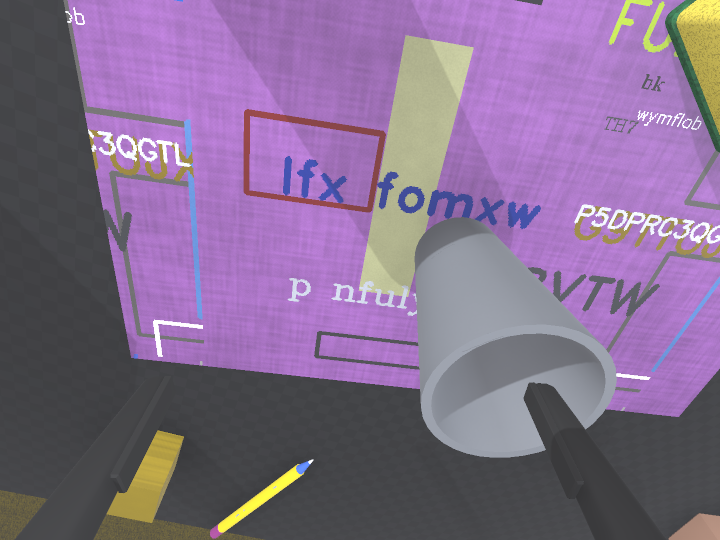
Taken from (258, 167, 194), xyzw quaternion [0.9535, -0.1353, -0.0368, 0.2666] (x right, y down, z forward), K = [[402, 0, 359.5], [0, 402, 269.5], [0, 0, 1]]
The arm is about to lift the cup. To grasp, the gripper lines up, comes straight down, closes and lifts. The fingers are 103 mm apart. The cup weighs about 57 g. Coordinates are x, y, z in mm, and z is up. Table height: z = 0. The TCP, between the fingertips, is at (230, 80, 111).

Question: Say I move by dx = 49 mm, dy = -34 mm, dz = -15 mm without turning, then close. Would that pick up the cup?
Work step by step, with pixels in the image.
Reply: Open fingertips: (368, 388) and (659, 393)
Their height above the table: 96 mm
Way in: clear.
The fingers overlap it by 5 mm from their tips.
Width at the pads: 63 mm
Once gripped, the pads press on it head-on.
Weight: about 57 g
Center of mass: (478, 308), 2 mm horizontally from the middle of where it's gripped
The pads can hold that.
Answer: Yes

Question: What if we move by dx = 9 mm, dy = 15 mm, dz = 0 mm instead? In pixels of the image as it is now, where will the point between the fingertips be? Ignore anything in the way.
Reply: (366, 342)

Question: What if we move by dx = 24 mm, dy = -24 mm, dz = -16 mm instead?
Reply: (437, 383)

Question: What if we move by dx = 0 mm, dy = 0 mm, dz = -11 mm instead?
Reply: (351, 359)

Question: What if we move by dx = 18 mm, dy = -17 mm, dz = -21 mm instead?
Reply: (413, 364)

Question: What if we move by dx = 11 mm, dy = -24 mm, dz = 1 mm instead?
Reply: (405, 433)

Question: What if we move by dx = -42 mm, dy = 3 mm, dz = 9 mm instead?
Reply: (207, 432)

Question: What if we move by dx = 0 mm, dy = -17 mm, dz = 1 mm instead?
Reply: (367, 427)
